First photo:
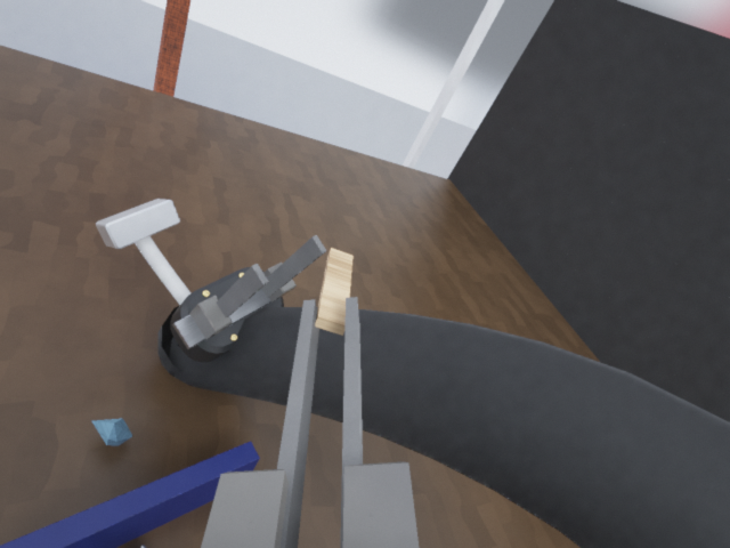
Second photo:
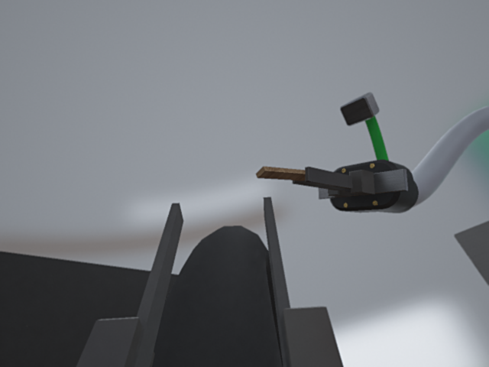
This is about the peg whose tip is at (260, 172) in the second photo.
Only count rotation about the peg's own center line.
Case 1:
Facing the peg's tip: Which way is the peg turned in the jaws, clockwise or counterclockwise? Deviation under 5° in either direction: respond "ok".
Counterclockwise
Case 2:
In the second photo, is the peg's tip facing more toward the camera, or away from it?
Toward
